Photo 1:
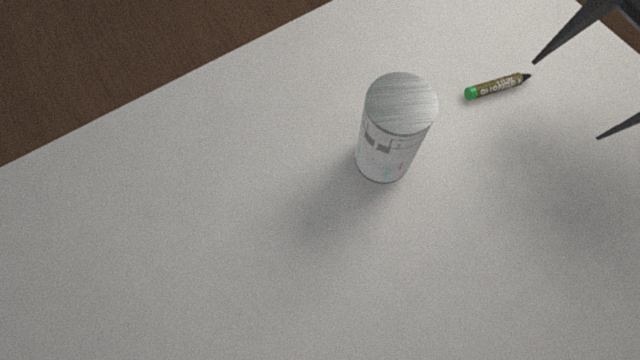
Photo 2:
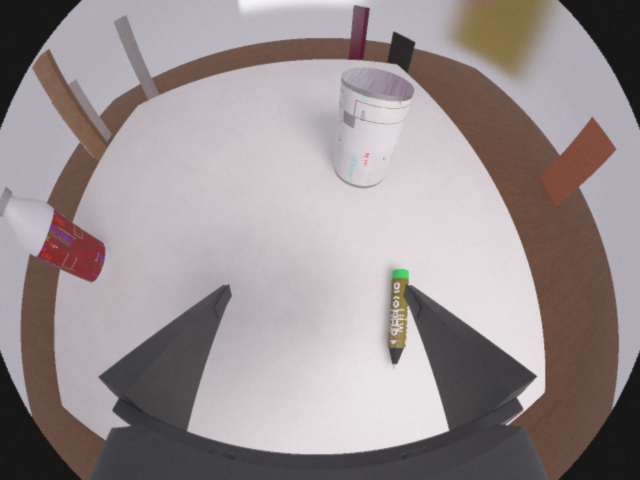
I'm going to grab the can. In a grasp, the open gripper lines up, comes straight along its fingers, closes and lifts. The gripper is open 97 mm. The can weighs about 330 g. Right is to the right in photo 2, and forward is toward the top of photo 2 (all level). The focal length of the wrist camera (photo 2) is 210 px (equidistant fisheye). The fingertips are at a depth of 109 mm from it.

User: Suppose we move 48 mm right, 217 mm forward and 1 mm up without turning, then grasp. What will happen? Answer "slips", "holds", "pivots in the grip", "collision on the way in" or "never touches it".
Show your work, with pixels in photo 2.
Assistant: Open fingertips: (318, 88) and (400, 95)
Their height above the table: 85 mm
Way in: clear.
The fingers overlap it by 56 mm from their tips.
Width at the pads: 63 mm
Once gripped, the pads press on it head-on.
Weight: about 330 g
Center of mass: (368, 130)
The pads can hold that.
Answer: holds

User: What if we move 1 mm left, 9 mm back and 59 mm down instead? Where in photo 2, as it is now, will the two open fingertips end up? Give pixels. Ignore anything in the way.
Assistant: (256, 313) and (376, 313)

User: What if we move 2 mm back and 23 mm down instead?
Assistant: (243, 299) and (391, 299)

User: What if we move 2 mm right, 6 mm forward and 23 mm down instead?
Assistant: (247, 287) and (392, 287)

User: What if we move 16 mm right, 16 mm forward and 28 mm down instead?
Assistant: (269, 276) and (406, 274)
